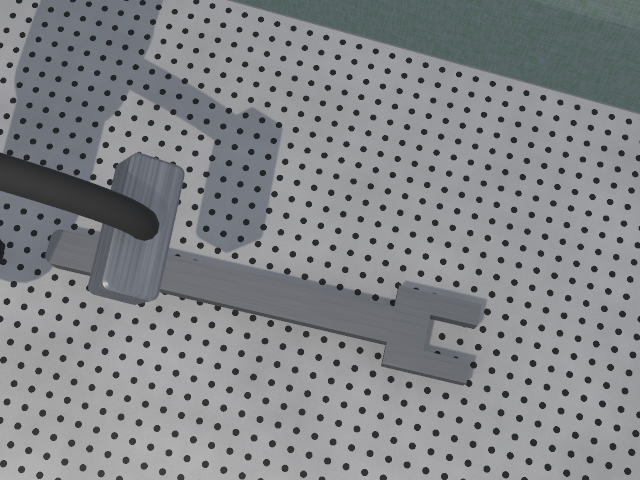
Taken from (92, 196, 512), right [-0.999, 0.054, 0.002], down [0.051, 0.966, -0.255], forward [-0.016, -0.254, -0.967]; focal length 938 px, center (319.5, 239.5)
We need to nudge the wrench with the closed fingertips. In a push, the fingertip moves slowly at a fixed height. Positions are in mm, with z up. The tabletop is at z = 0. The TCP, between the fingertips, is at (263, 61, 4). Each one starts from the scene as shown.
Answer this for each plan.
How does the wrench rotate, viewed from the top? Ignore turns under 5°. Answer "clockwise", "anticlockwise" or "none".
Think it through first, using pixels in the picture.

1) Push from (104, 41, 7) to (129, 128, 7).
Center of mass: (278, 300)
Path: (282, 203) to (242, 361)
Looking along the push, its line passes 11 mm right of the center of mass.
Pushing on the right turns it counterclockwise.
Answer: anticlockwise

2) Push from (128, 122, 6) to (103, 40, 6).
Center of mass: (278, 300)
Path: (245, 349) to (283, 202)
Looking along the push, its line passes 11 mm left of the center of mass.
Pushing on the left turns it clockwise.
Answer: clockwise

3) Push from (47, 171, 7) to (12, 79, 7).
Center of mass: (278, 300)
Path: (400, 433) to (451, 261)
Looking along the push, its line passes 84 mm right of the center of mass.
Pushing on the right turns it counterclockwise.
Answer: anticlockwise

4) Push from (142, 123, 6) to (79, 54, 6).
Center of mass: (278, 300)
Path: (218, 352) to (327, 225)
Looking along the push, its line passes 6 mm left of the center of mass.
Pushing on the left turns it clockwise.
Answer: clockwise

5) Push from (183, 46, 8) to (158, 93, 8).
Center of mass: (278, 300)
Path: (141, 219) to (187, 299)
Looking along the push, its line passes 43 mm right of the center of mass.
Pushing on the right turns it counterclockwise.
Answer: anticlockwise
